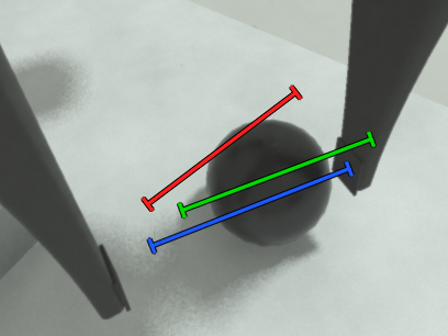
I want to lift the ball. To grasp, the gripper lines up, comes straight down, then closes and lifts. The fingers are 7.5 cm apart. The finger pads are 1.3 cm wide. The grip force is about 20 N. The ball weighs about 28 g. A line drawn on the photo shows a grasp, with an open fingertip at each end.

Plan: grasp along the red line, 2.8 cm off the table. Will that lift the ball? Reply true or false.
false
